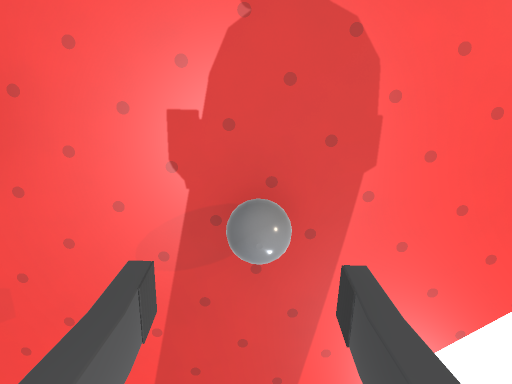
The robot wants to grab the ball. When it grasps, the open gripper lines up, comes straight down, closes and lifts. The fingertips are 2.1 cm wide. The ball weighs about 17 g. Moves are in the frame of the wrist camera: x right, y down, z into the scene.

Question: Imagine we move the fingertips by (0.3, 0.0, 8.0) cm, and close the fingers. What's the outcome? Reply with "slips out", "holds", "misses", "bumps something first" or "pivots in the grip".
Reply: holds

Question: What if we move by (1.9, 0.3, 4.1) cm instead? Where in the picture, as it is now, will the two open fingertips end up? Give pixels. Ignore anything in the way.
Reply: (220, 271) and (359, 274)

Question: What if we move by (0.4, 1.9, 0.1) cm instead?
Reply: (167, 339) and (349, 342)
